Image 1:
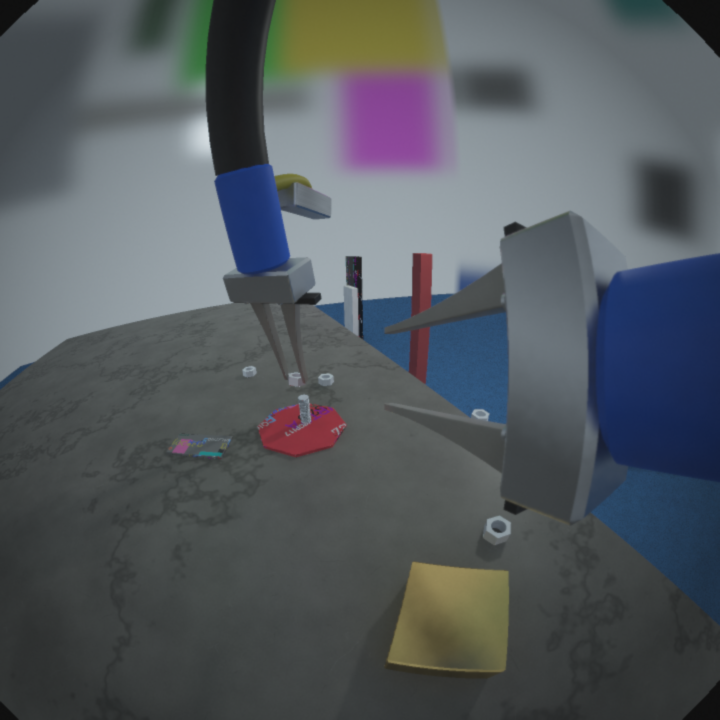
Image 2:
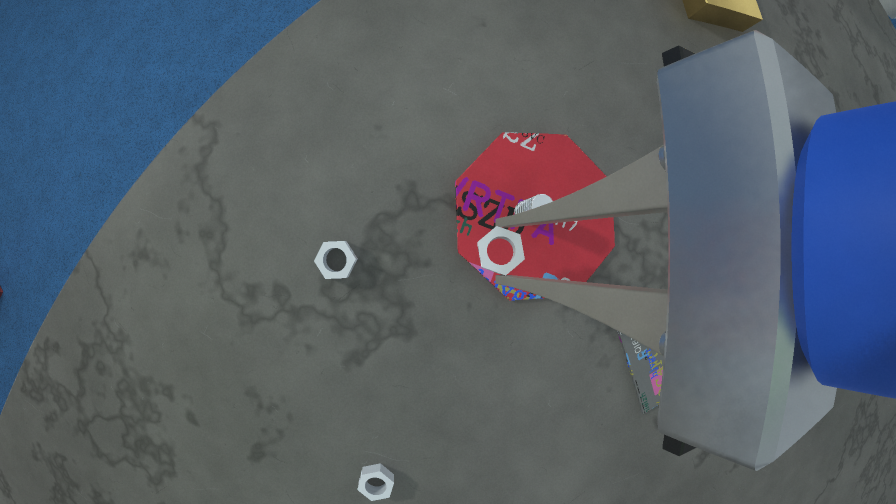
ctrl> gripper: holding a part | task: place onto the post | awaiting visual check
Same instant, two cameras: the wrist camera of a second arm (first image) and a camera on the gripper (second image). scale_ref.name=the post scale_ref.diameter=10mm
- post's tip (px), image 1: (303, 397)
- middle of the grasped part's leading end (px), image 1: (296, 383)
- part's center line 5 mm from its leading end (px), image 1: (296, 378)
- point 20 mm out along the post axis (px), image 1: (301, 377)
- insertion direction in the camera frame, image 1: [0.03, 0.91, 0.41]
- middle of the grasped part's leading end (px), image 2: (499, 252)
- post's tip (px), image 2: (543, 205)
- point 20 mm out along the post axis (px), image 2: (561, 199)
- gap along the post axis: 1.8 mm
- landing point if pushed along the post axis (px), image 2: (498, 252)
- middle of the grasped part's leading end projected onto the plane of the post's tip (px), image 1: (296, 385)
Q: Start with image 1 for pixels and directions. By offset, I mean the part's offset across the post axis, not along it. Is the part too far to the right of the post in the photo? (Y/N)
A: N
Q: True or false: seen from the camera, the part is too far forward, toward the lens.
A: False
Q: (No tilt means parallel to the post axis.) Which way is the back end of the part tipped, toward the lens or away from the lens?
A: Away from the lens
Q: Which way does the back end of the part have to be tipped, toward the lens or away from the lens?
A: Toward the lens
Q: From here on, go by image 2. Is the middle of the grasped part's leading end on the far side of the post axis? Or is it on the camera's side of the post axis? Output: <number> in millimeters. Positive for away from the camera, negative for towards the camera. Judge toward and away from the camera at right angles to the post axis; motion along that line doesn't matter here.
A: -21.8
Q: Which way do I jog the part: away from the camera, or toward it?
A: away
